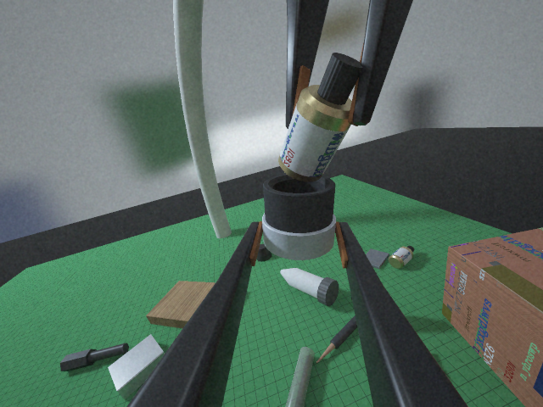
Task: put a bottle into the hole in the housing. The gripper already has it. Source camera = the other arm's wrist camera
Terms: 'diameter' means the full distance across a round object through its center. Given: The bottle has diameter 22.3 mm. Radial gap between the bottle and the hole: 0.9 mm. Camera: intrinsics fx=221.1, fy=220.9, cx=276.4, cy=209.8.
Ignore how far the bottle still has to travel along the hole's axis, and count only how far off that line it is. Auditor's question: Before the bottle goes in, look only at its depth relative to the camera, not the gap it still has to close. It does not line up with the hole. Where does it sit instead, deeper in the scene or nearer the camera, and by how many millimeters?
Deeper in the scene, 7 mm
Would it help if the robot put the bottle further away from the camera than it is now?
No
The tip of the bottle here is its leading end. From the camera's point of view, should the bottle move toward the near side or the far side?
Toward the near side.
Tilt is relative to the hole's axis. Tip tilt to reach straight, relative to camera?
24° toward the camera.
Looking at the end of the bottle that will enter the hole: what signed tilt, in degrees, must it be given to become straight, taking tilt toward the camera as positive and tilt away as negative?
24°
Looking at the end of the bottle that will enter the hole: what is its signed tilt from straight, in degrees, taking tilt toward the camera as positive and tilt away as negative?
-24°
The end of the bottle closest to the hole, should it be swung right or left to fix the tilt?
It should be swung right.
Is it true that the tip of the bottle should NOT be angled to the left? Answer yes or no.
yes
